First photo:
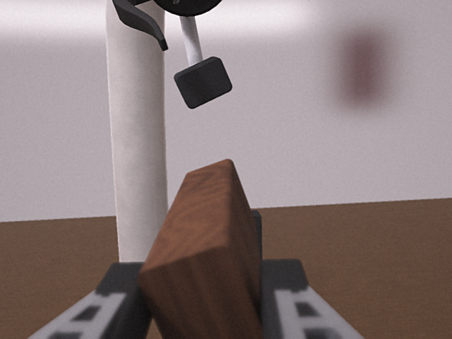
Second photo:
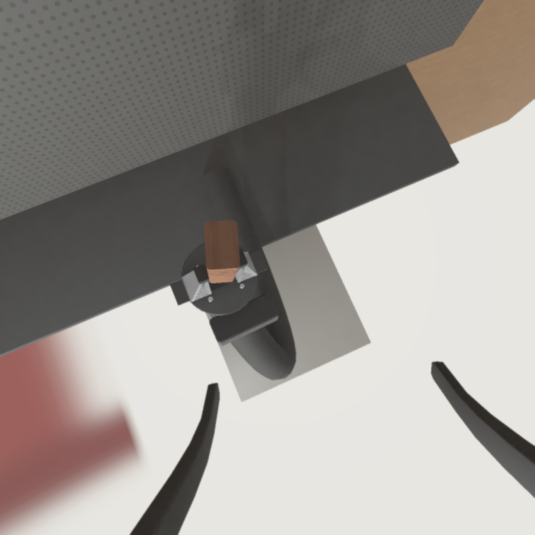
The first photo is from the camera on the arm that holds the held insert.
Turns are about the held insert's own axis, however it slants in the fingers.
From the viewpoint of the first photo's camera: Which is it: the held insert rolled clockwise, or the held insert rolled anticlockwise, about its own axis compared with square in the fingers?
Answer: anticlockwise

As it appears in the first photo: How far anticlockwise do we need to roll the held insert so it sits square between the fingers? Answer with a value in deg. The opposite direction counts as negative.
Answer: -18
